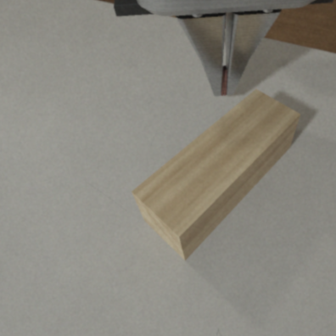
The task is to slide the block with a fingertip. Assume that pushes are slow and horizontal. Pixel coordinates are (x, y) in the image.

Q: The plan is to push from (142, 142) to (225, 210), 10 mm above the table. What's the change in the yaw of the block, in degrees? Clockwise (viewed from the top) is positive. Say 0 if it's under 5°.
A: -43
